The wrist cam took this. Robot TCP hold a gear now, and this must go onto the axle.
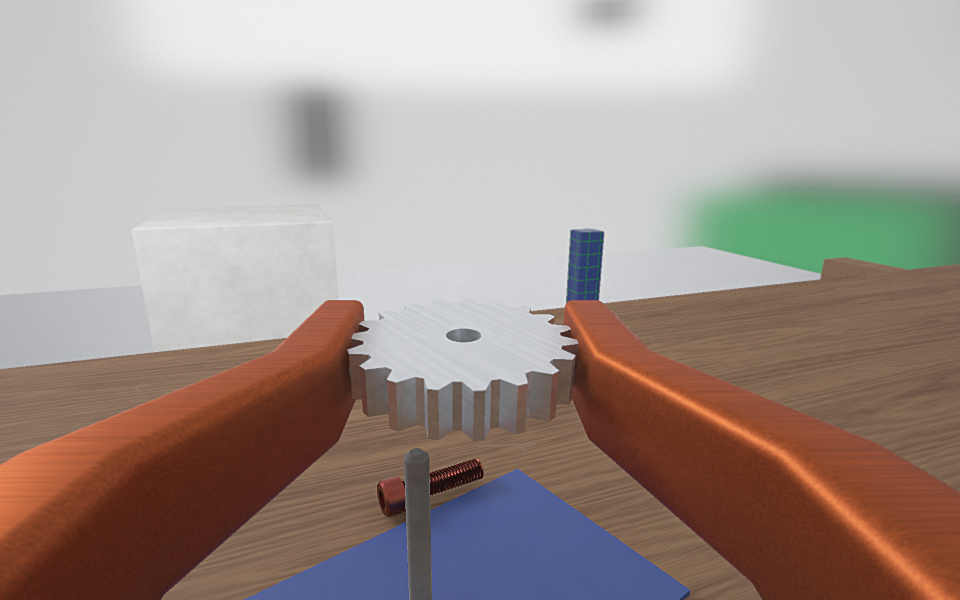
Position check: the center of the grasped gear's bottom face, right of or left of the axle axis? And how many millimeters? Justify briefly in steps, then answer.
Lower end at (463, 377), axle at (416, 451)
Gap along the axis ≈ 15.7 mm
Pushed straight on, it lands at (463, 441)
Its miss has a component of 47.1 px right
Scale that way ≈ 4.57 px/mm
Offset = 47.1 / 4.57 = 10.3 mm
=> Right, 10.3 mm
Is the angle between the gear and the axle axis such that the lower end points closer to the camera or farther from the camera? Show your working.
If it were straight, the gear would be seen about 65° from end-on
It's seen about 62° from end-on
Its tail end leans 65 - 62 = 3° closer to the camera, so its lower end points farther from the camera
=> Farther
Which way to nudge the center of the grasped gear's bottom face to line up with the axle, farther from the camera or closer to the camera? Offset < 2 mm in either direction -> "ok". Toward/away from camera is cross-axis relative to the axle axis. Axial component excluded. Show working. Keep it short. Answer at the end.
Lower end at (463, 377), axle at (416, 451)
Gap along the axis ≈ 15.7 mm
Pushed straight on, it lands at (463, 441)
Its miss has a component of 8.5 px farther from the camera
Scale that way ≈ 2.49 px/mm
Offset = 8.5 / 2.49 = 3.4 mm
=> Closer
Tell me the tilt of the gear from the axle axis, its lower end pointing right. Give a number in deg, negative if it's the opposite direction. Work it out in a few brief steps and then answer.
Lower end at (463, 377)
10 mm back along its center line: (463, 334)
If it were straight, that would be at (463, 333)
The difference has a component of 0.1 px right
At about 4.78 px/mm, that's 0.1 / 4.78 = 0.0 mm
Its tail end leans asin(0.0 / 10) = 0° that way
=> 0
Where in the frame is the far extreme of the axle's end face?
(416, 448)
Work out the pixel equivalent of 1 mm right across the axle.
4.7
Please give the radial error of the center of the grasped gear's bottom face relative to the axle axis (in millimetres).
10.9 mm
